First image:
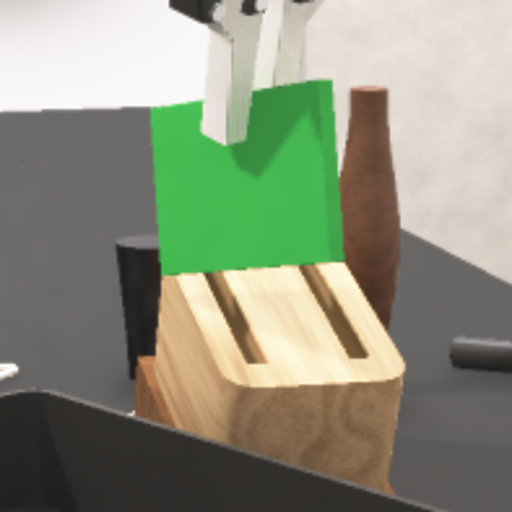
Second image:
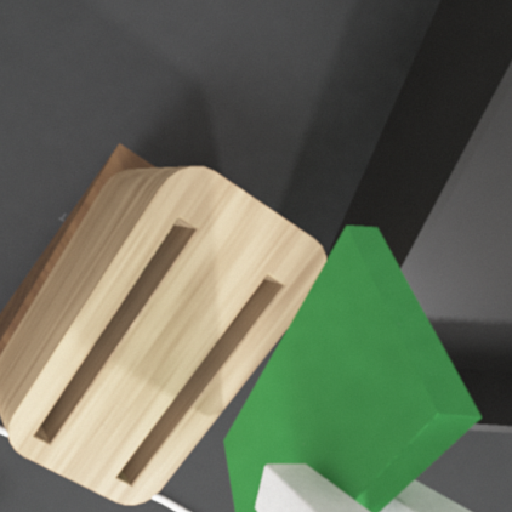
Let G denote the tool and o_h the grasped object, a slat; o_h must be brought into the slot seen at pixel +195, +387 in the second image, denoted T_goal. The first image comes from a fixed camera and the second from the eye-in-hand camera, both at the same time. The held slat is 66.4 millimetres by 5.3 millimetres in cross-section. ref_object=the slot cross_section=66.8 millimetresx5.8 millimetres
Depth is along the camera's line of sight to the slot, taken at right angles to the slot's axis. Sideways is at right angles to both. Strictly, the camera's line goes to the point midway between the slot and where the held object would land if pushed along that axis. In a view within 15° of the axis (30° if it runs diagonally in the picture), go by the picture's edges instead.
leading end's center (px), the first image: [248, 269]
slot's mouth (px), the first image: [227, 302]
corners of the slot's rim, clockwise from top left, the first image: [191, 247], [209, 246], [267, 362], [247, 363]
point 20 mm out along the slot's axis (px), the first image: [233, 240]
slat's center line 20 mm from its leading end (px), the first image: [244, 196]
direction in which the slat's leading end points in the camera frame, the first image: [0.07, 1.00, 0.02]
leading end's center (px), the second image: [285, 354]
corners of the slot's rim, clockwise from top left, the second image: [268, 274], [284, 285], [132, 485], [116, 477]
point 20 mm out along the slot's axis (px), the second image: [232, 415]
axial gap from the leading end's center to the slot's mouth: 21 mm
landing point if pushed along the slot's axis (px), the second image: [238, 332]
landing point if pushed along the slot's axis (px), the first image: [242, 334]
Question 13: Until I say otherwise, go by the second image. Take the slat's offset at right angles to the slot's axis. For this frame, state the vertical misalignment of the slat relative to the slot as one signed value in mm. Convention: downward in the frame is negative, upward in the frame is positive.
+18 mm
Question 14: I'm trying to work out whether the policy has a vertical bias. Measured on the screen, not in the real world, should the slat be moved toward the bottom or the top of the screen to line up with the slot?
Bottom
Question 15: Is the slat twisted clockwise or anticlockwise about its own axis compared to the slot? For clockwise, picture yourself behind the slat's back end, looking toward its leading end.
anticlockwise
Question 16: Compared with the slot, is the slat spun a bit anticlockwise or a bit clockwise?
anticlockwise
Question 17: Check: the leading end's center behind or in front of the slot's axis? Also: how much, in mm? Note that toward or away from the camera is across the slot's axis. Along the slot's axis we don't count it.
0 mm
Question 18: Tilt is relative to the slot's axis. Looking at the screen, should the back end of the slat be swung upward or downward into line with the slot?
upward
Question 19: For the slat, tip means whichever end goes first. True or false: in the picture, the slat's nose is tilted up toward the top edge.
True
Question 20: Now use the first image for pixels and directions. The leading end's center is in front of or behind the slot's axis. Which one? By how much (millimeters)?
17 mm in front
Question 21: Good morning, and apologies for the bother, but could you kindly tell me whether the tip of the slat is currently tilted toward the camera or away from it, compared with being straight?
Toward
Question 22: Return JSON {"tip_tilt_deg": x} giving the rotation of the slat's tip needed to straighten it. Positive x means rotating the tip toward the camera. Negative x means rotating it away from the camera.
{"tip_tilt_deg": -29}
